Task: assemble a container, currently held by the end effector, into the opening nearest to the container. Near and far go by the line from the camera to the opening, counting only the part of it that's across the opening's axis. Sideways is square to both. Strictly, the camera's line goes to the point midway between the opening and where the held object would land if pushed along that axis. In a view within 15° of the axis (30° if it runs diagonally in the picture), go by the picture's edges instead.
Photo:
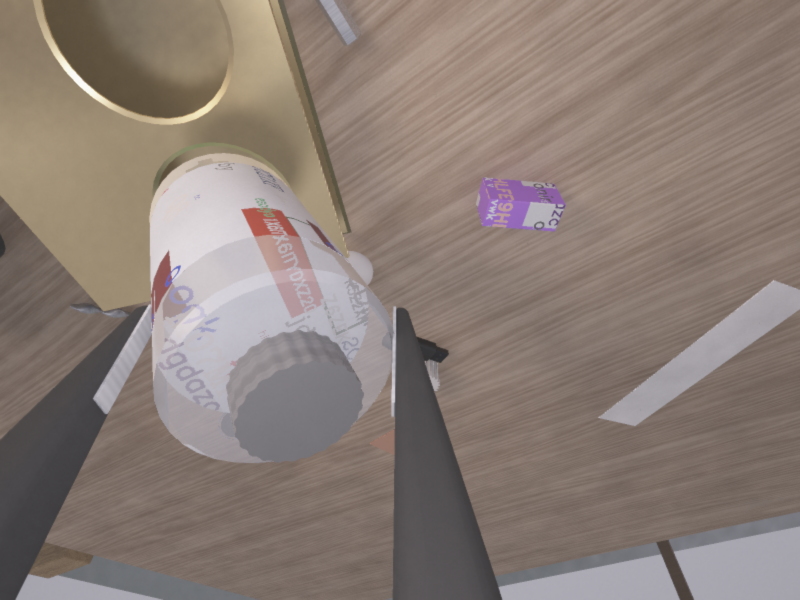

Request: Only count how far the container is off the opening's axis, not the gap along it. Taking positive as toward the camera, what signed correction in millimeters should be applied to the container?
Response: -13 mm

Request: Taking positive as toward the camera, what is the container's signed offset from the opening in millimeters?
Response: +13 mm

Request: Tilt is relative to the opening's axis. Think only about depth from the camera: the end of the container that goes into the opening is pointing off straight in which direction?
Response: Away from the camera

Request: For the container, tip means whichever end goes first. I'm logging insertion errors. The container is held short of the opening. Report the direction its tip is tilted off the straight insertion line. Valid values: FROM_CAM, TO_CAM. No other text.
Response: FROM_CAM

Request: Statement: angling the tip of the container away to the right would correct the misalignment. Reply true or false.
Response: true

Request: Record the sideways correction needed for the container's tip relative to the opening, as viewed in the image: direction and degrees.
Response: Right, 12°

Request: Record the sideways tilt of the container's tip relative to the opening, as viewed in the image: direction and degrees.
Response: Left, 12°

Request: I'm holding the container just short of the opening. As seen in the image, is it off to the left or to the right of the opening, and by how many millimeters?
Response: To the right, 2 mm

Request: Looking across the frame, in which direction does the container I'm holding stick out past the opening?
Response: To the right.

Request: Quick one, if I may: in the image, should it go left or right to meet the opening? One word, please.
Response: left
